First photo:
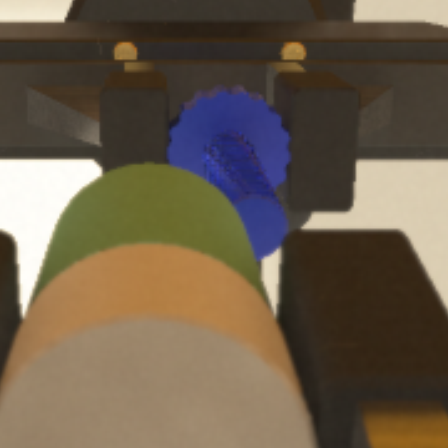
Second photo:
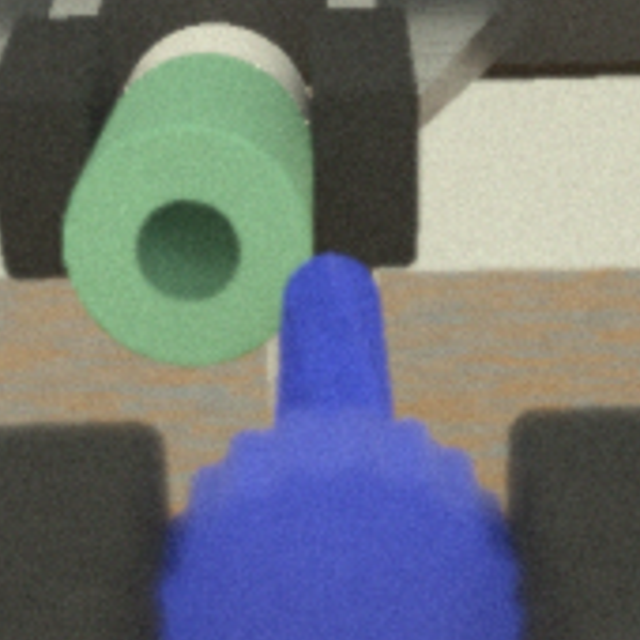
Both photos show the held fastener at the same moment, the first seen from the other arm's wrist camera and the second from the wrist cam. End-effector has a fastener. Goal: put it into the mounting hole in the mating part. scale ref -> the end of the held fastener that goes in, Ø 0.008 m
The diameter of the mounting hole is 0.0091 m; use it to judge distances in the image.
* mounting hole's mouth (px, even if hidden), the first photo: (149, 263)
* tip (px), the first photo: (254, 228)
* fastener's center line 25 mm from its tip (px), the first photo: (237, 181)
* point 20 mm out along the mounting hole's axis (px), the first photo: (149, 218)
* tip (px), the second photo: (330, 300)
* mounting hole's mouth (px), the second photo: (188, 251)
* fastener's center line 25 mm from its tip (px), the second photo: (334, 429)
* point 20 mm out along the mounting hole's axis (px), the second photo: (169, 331)
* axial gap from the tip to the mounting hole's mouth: 11 mm
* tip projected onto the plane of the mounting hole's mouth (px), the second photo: (329, 257)
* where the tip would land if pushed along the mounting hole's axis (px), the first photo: (264, 255)

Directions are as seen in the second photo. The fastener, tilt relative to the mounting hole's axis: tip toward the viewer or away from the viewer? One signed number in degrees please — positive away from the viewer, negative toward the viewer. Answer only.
-1
